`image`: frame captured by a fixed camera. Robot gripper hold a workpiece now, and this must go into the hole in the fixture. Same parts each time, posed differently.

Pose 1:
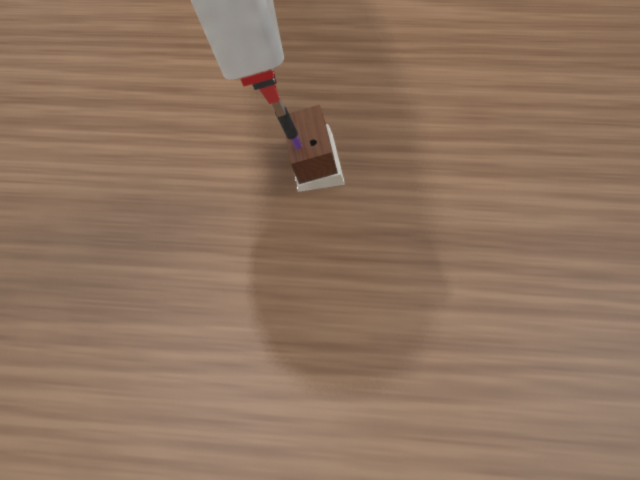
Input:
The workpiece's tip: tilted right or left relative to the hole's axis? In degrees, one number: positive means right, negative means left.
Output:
+4
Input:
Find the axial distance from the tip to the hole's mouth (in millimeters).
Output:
0.3 mm

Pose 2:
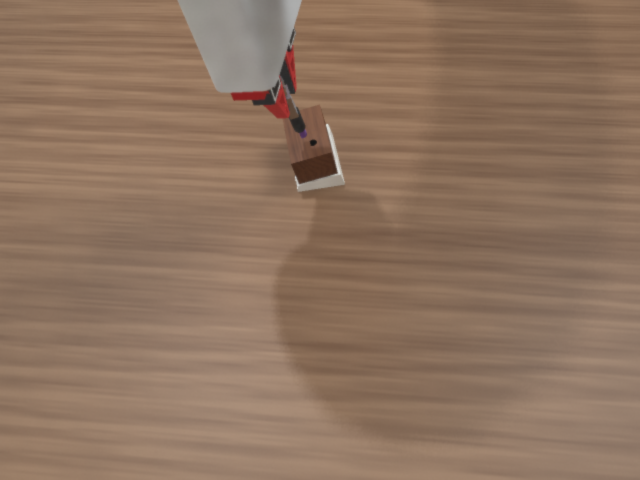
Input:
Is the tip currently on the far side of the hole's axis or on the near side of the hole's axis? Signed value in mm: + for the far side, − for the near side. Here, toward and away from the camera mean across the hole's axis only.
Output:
+3.5
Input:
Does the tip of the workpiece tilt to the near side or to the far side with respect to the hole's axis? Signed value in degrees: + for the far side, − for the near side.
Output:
+21
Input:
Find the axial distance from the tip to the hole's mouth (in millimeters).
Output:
7.0 mm

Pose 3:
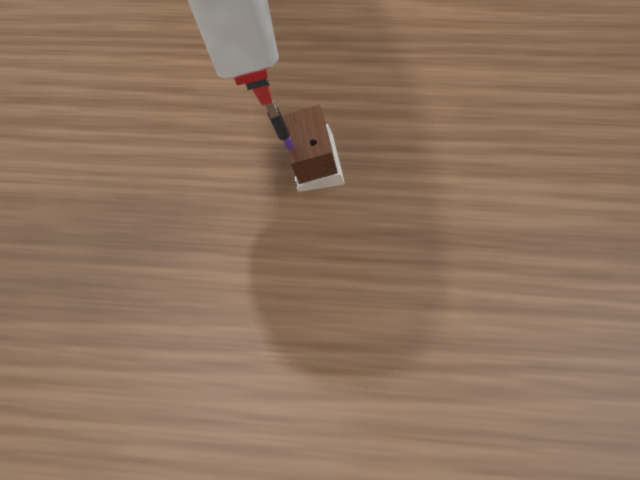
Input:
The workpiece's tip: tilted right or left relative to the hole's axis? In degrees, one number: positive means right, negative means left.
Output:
+3
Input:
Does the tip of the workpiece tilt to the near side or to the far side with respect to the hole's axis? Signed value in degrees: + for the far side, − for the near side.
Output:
+1
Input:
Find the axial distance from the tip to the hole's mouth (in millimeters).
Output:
1.9 mm

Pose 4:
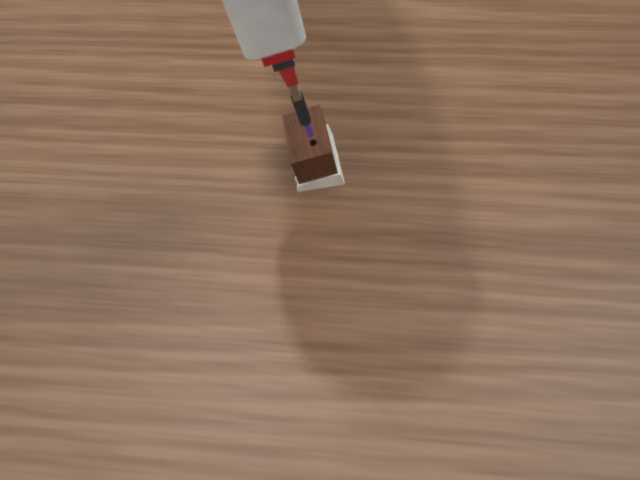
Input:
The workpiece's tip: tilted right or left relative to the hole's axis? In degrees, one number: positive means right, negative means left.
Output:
0
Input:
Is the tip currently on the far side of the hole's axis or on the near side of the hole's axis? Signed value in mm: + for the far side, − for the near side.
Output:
0.0
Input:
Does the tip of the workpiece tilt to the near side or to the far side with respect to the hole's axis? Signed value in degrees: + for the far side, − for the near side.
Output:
0
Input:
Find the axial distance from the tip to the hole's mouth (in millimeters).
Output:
8.4 mm

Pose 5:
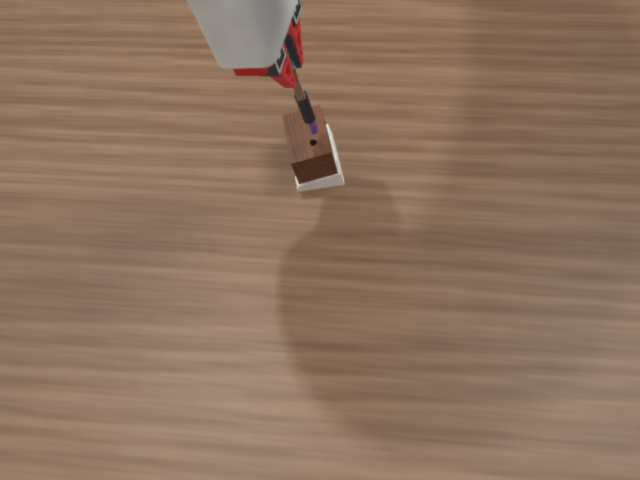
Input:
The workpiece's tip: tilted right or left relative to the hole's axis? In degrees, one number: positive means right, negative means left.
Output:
+1
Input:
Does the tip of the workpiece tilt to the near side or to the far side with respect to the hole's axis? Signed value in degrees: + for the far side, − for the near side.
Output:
+3
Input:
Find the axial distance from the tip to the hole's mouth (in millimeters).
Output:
10.0 mm

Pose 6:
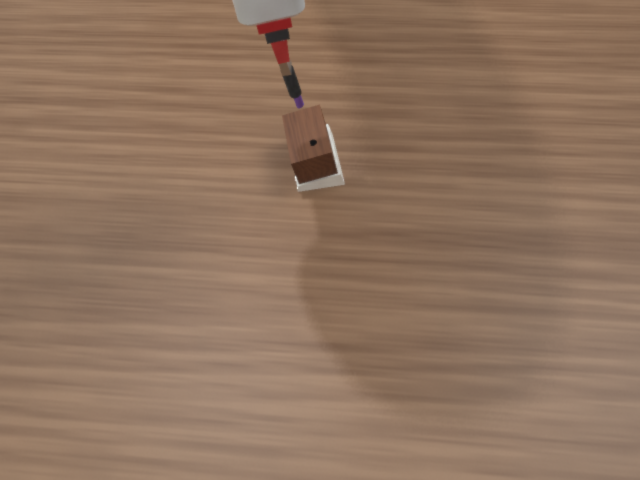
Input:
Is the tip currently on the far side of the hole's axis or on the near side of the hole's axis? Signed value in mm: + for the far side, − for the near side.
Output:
+6.4
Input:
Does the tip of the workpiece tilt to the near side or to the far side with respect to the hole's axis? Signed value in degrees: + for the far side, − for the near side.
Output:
+9
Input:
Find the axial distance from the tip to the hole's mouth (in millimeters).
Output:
29.5 mm

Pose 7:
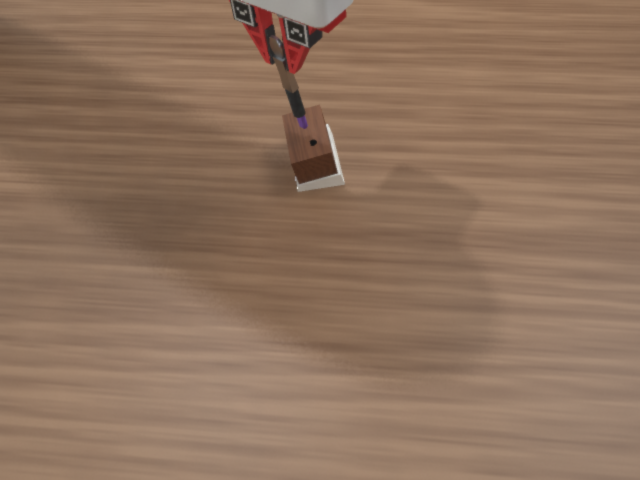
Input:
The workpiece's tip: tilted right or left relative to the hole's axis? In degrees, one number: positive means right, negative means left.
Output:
-1
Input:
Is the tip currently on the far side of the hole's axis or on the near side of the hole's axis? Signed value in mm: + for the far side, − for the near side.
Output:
+8.5
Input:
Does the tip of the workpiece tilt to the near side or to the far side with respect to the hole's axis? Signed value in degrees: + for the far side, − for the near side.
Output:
0
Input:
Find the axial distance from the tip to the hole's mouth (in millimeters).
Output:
9.0 mm

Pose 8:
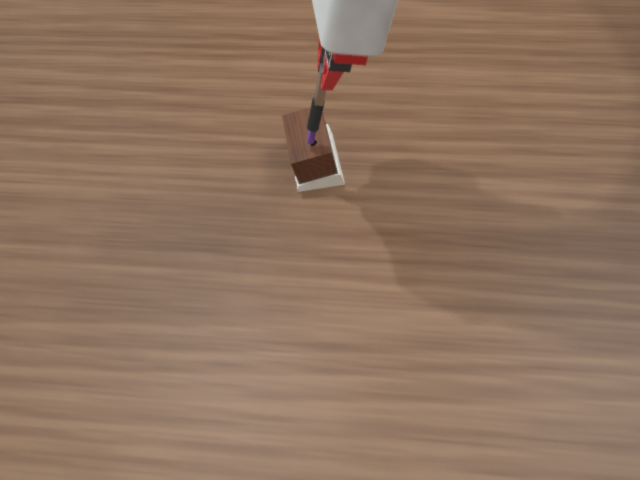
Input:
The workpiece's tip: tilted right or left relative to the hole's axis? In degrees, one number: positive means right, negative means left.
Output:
-23
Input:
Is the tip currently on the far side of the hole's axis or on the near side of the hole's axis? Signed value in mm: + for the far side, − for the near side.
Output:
-2.9
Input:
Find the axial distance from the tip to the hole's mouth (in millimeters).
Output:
5.2 mm
